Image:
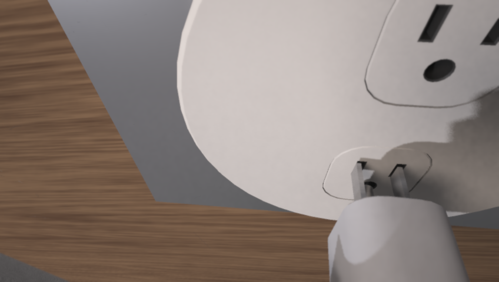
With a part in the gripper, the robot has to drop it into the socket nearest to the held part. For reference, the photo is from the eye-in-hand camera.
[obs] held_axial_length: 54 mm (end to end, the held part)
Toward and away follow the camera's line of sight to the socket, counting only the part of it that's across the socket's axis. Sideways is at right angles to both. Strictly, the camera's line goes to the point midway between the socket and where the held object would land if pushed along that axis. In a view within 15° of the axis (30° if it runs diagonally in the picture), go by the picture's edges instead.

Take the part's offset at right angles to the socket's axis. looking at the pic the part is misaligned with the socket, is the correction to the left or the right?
to the right
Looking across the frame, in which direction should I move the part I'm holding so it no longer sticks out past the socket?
To the right.
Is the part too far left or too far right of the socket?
left
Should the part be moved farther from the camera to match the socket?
Yes
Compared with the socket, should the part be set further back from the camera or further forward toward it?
Further back
